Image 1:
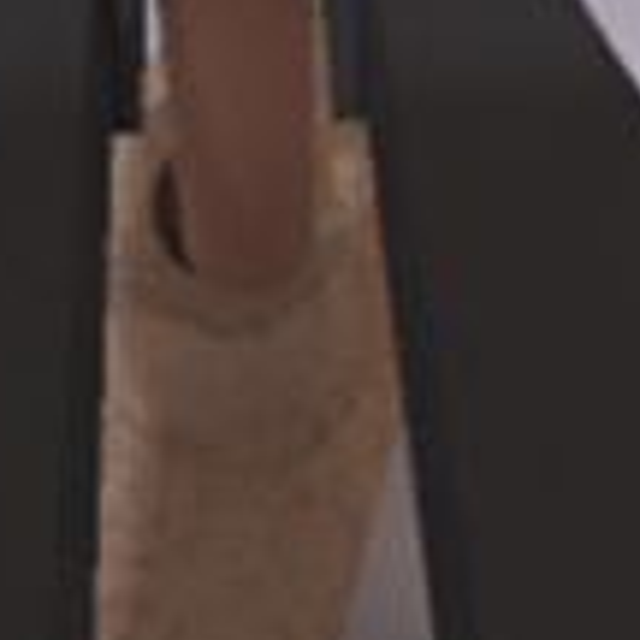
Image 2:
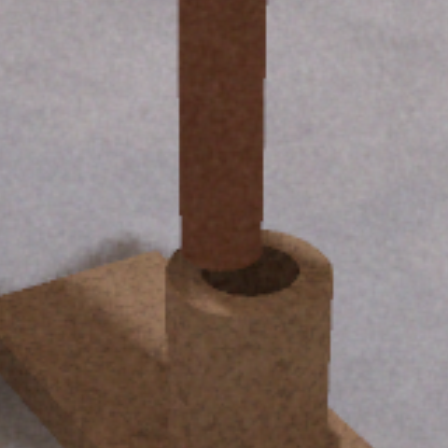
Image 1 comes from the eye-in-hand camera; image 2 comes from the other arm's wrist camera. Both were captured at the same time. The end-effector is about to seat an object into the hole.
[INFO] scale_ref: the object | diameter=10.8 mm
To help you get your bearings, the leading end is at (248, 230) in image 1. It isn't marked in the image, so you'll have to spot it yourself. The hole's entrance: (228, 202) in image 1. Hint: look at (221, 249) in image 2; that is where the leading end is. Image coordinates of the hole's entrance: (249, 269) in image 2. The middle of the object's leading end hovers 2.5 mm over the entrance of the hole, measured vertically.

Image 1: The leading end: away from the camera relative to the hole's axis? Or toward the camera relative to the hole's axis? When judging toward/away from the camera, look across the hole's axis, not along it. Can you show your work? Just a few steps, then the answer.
Image 1: leading end at (248, 230), hole at (228, 202)
Image 2: leading end at (221, 249), hole at (249, 269)
Let g be the gap along the axis, d the offset away from image 1's camera, and s the offset to the right in image 1
s ≈ 1.6 mm
In image 1 it looks -2.4 mm out along the axis: 0.37 g + 0.93 d - 0.01 s = -2.4
In image 2 it looks 2.6 mm out along the axis: 0.85 g - 0.31 d - 0.42 s = 2.6
Solving: g = 2.5 mm, d = -3.6 mm
=> toward
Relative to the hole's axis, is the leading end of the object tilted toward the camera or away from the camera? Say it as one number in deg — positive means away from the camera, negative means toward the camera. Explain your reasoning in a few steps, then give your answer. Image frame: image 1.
If it were straight, the object would be seen about 21° from end-on
It's seen about 21° from end-on
Its rear end leans 21 - 21 = 0°
=> 0
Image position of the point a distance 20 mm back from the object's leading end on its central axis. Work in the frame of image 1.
(242, 130)
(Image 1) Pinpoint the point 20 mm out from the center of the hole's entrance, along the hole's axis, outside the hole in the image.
(221, 102)
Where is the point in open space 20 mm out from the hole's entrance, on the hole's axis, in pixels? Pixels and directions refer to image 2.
(251, 134)
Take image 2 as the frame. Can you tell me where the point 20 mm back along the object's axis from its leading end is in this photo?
(221, 112)
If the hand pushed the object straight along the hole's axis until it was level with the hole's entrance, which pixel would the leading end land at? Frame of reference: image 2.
(221, 265)
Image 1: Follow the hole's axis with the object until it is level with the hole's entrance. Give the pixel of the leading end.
(249, 242)
